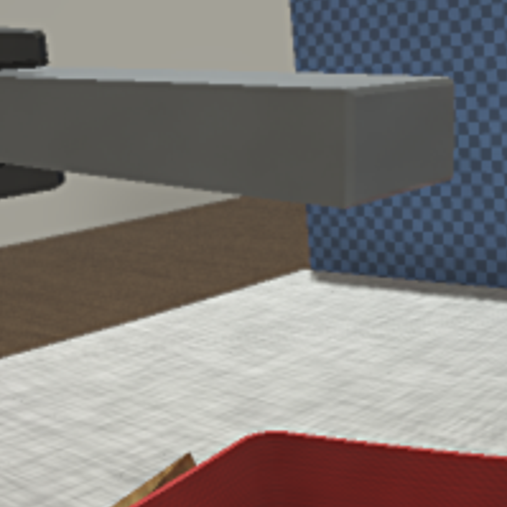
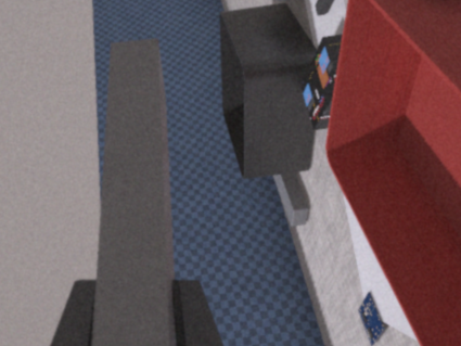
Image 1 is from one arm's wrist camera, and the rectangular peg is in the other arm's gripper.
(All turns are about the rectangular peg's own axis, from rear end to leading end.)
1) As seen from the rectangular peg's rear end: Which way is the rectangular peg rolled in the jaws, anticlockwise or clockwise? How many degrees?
anticlockwise, 8°
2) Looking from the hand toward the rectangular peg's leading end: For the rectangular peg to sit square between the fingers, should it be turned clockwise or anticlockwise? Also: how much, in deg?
clockwise, 8°
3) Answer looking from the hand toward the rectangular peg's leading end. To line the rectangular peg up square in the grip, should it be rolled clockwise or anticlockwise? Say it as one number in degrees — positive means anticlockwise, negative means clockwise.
-8
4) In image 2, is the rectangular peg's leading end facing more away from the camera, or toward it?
away
